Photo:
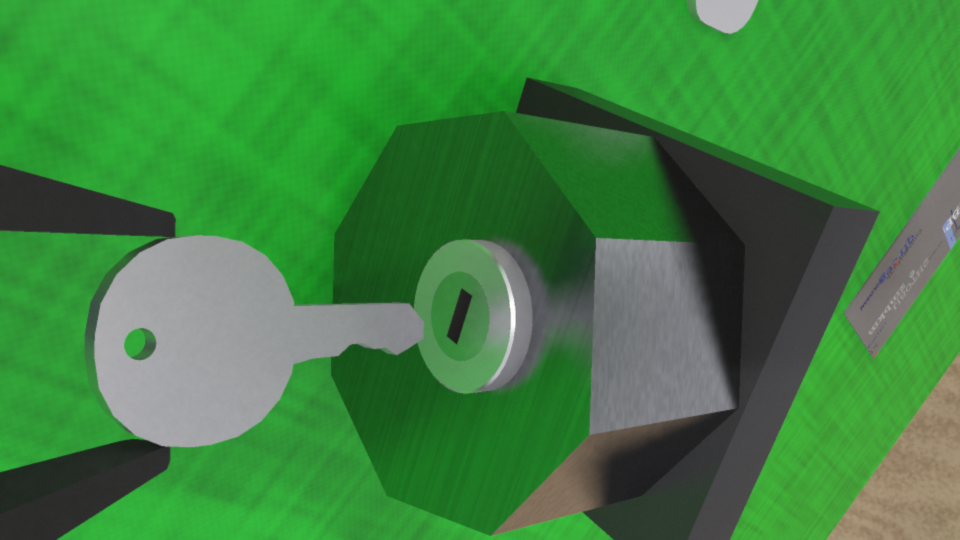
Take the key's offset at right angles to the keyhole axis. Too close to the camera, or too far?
Too far.

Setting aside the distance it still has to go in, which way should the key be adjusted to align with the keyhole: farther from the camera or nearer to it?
Nearer

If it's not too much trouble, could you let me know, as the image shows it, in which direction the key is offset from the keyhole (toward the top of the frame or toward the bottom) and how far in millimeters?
Toward the bottom of the frame, 1.8 mm

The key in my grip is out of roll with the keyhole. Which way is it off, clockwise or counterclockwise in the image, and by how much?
Counterclockwise, by 22.7°.
